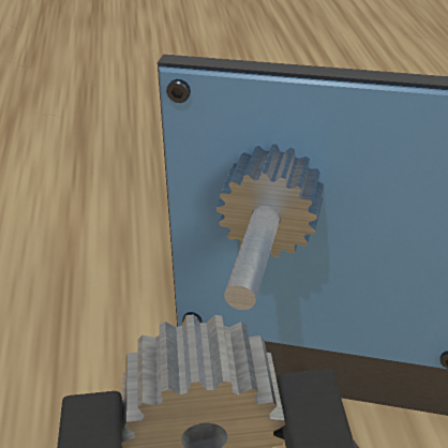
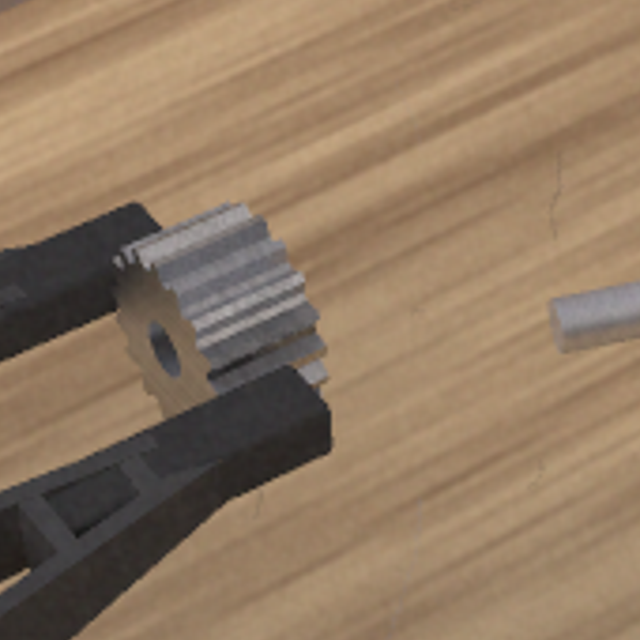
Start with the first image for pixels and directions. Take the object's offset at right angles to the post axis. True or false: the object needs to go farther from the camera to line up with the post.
True
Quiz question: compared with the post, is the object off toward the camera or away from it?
Toward it
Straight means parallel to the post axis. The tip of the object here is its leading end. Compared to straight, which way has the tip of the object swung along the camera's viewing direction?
Away from the camera
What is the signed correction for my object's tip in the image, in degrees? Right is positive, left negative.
18°
